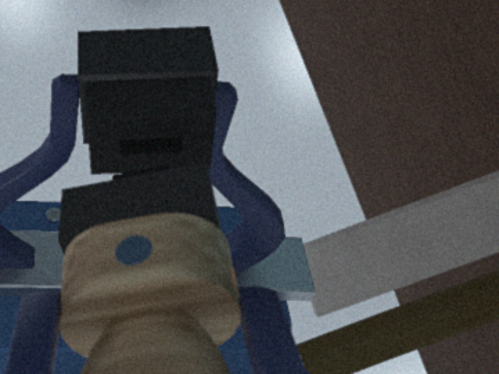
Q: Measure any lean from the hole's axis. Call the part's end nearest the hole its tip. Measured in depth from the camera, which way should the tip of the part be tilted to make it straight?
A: Toward the camera
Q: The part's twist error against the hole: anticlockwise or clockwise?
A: The twist error is anticlockwise.
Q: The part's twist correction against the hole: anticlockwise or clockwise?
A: The twist correction is clockwise.
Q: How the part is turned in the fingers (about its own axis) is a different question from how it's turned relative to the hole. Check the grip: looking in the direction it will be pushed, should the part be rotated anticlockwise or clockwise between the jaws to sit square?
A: It should be rotated clockwise between the jaws.
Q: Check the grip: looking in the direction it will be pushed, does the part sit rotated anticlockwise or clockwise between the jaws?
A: It sits rotated anticlockwise between the jaws.
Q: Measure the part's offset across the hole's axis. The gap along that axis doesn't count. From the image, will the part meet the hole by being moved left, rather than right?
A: No
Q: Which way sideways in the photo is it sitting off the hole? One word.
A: left
